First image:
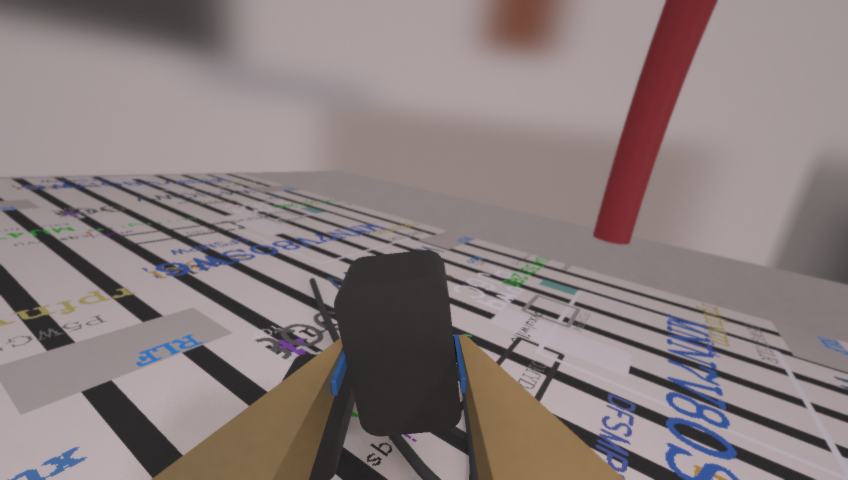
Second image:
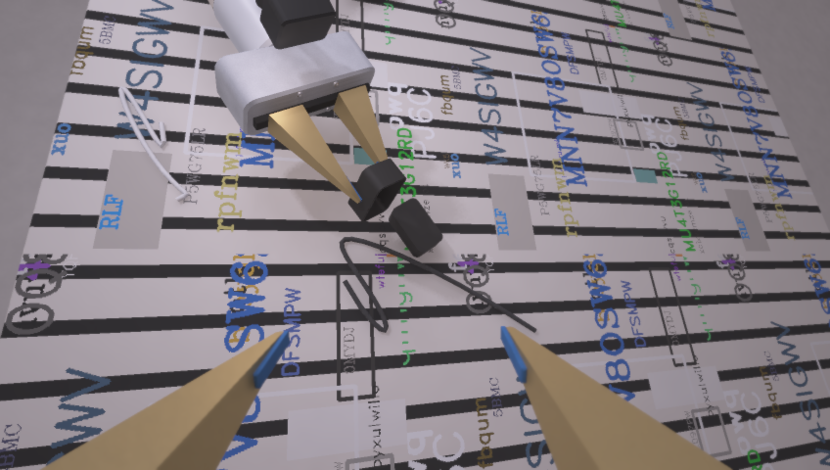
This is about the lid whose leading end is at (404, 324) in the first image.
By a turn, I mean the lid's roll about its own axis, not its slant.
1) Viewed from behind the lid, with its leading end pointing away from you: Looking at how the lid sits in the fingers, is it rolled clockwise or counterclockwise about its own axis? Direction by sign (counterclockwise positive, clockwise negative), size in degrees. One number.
5
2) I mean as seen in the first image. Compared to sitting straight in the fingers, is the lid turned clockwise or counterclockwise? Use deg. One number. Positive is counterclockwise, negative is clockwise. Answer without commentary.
5
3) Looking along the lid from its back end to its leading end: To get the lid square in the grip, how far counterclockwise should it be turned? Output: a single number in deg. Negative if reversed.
-5
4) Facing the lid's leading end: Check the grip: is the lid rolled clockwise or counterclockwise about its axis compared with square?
Clockwise
